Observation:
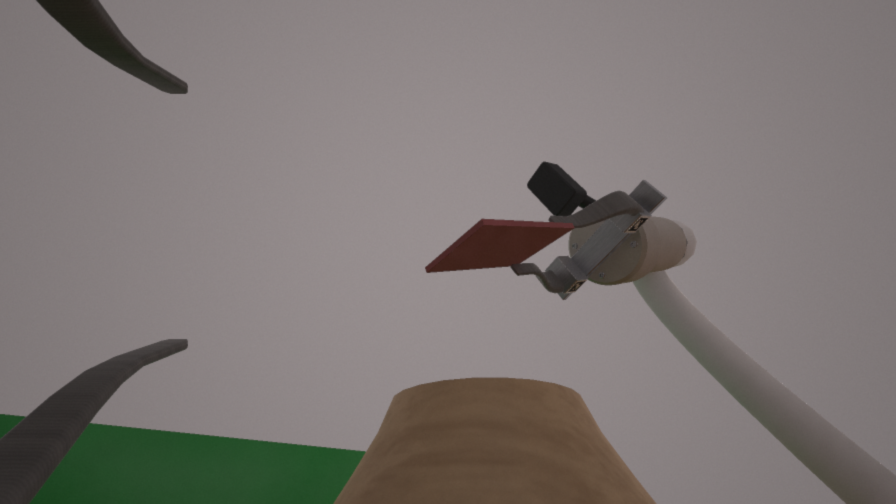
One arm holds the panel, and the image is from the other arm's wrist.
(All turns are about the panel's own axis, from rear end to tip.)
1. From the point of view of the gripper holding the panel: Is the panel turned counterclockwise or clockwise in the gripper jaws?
Counterclockwise
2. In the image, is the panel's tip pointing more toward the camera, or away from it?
Toward
